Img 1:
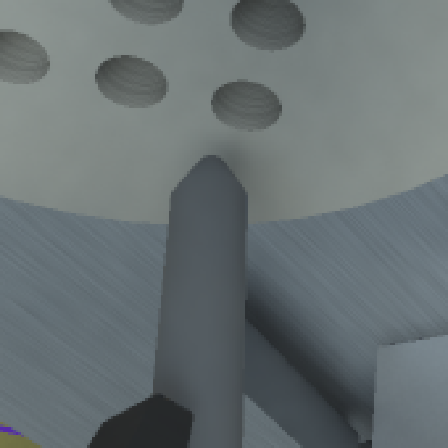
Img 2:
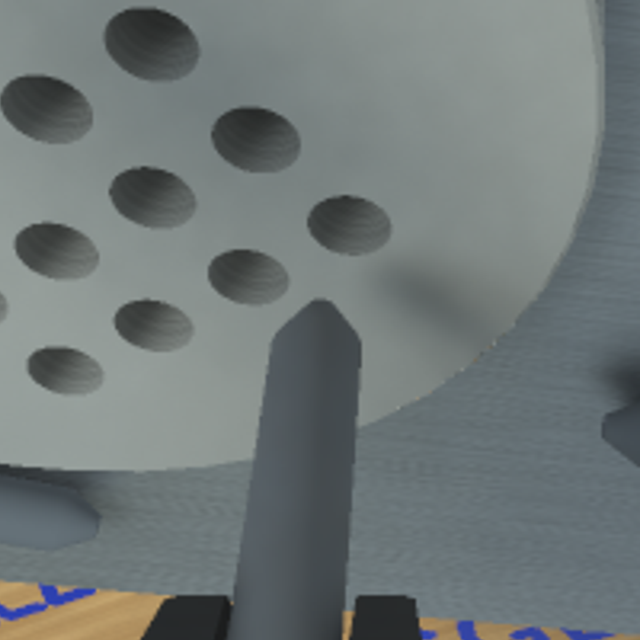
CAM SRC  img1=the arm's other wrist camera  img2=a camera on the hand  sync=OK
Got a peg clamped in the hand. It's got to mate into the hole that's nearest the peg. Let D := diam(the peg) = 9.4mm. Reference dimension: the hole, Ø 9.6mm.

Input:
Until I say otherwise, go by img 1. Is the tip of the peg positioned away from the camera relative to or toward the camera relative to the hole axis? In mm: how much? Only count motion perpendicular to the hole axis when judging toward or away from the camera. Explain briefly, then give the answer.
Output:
Img 1: leading end at (211, 164), hole at (246, 106)
Img 2: leading end at (320, 310), hole at (349, 226)
Let g be the gap along the axis, d the offset away from img 1's camera, and s the offset to the right in img 1
s ≈ -2.7 mm
In img 1 it looks 8.1 mm out along the axis: 0.72 g + 0.7 d + 0.01 s = 8.1
In img 2 it looks -1.1 mm across the axis (right is positive): 0.75 d + 0.66 s = -1.1
Solving: g = 10.4 mm, d = 0.9 mm
=> Away, 0.9 mm
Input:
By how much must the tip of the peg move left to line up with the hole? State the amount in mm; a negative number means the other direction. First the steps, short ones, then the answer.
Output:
Leading end at (211, 164), hole at (246, 106)
Gap along the axis ≈ 10.5 mm
Pushed straight in, it lands at (225, 106)
Its miss has a component of 20.1 px left
Scale that way ≈ 7.39 px/mm
Offset = 20.1 / 7.39 = 2.7 mm
=> -2.7
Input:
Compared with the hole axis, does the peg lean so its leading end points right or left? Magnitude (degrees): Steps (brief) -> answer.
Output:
Leading end at (211, 164)
30 mm back along its center line: (199, 381)
If it were straight, that would be at (157, 380)
The difference has a component of 41.0 px right
At about 9.62 px/mm, that's 41.0 / 9.62 = 4.3 mm
Its tail end leans asin(4.3 / 30) = 8° that way, so its leading end points left
=> Left, 8 degrees
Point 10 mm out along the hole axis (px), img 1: (234, 161)
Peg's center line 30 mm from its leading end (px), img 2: (294, 552)
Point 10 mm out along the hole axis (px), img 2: (335, 293)
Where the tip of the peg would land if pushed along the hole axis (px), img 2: (336, 240)
